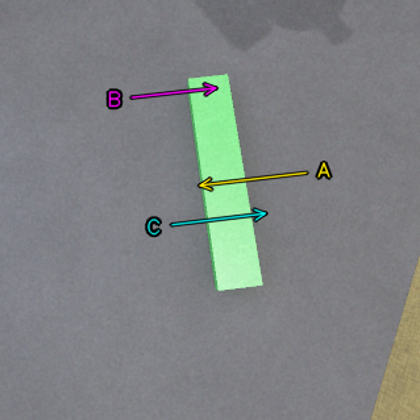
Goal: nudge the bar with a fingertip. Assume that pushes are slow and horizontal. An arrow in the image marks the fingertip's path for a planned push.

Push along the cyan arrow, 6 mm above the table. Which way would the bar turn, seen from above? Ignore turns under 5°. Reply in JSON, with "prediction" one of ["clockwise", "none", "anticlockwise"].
{"prediction": "anticlockwise"}
